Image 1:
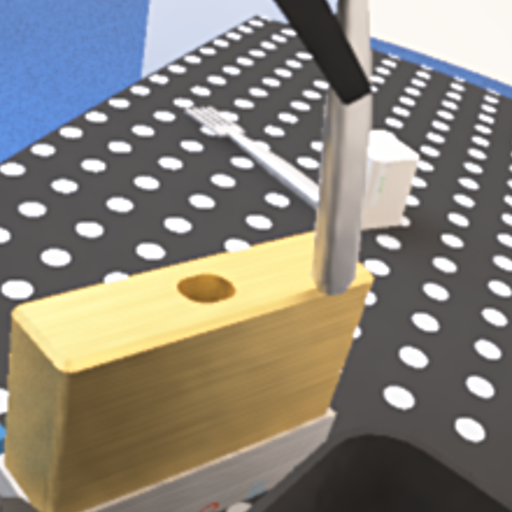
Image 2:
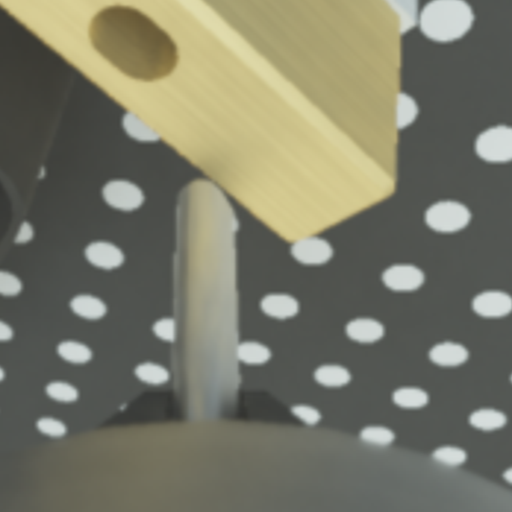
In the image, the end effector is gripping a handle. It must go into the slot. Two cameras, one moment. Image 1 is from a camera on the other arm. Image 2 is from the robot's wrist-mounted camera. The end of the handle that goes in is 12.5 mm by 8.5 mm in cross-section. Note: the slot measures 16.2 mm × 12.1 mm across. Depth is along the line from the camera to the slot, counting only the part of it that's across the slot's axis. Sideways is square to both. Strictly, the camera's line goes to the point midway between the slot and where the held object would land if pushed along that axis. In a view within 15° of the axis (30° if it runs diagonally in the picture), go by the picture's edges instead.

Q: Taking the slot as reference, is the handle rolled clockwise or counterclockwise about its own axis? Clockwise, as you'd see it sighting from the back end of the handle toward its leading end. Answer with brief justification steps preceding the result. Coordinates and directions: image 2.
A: Across its leading end, its midline runs from (193, 199) to (217, 189)
Matched to the slot, that would run from (196, 202) to (215, 187)
So it's rolled about 17° clockwise
Final answer: Clockwise
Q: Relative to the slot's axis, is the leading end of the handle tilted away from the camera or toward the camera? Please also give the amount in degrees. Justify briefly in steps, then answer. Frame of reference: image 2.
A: If it were straight, the handle would be seen about 46° from end-on
It's seen about 37° from end-on
Its back end leans 46 - 37 = 9° toward the camera, so its leading end points away from the camera
Final answer: Away, 9 degrees
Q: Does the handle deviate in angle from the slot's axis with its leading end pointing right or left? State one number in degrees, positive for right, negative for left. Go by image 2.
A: -6
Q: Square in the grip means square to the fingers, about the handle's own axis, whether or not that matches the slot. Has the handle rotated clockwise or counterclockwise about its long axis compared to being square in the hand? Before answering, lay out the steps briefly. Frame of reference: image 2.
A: Across its leading end, its midline runs from (193, 199) to (217, 189)
Square in the fingers, that would run from (192, 194) to (219, 194)
So it's rolled about 28° counterclockwise
Final answer: Counterclockwise
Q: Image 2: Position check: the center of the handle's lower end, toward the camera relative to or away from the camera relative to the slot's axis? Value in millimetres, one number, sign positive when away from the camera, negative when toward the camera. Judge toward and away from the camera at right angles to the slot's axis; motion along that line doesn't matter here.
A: 29.5
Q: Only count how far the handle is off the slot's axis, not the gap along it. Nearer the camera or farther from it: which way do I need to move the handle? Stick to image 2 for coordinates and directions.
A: Nearer the camera.
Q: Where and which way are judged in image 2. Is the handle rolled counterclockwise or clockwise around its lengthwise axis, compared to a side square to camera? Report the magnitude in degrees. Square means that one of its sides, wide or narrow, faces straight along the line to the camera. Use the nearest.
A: Counterclockwise, 28 degrees
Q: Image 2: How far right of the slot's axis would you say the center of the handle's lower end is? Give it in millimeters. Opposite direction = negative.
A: 18.6
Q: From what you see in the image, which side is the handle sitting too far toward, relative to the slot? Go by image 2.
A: The right
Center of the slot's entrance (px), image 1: (206, 288)
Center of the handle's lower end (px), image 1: (331, 290)
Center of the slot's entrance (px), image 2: (133, 44)
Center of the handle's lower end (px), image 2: (205, 194)
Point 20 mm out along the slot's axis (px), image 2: (108, 125)
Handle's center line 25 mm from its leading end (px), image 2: (205, 283)
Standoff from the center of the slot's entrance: 0.8 mm
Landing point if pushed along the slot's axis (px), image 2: (206, 191)
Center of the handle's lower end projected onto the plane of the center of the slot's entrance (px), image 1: (330, 293)
